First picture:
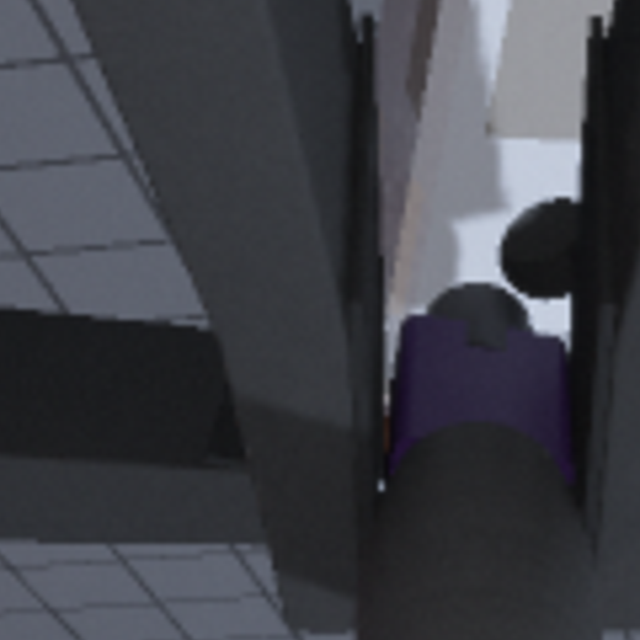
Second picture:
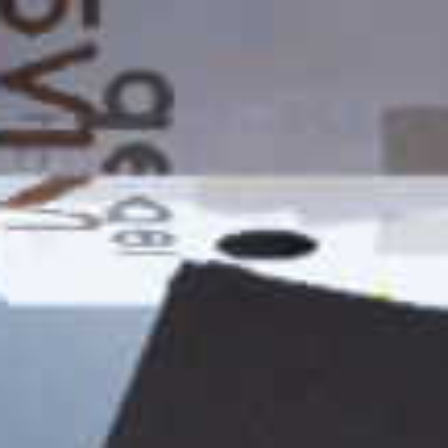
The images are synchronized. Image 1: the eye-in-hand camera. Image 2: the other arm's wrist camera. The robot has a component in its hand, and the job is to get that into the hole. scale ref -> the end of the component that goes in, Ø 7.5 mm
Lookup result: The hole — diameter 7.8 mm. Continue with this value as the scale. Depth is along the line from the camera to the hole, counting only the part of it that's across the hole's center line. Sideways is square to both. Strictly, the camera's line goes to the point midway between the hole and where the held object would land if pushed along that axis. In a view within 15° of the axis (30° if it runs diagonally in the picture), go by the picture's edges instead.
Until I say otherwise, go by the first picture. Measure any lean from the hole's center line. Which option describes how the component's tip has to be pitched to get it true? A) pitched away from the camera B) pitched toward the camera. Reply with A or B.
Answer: B

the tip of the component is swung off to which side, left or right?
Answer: right

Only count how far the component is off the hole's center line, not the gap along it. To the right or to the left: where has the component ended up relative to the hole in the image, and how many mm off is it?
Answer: To the left, 7 mm

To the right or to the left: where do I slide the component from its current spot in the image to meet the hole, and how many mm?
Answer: To the right, 7 mm
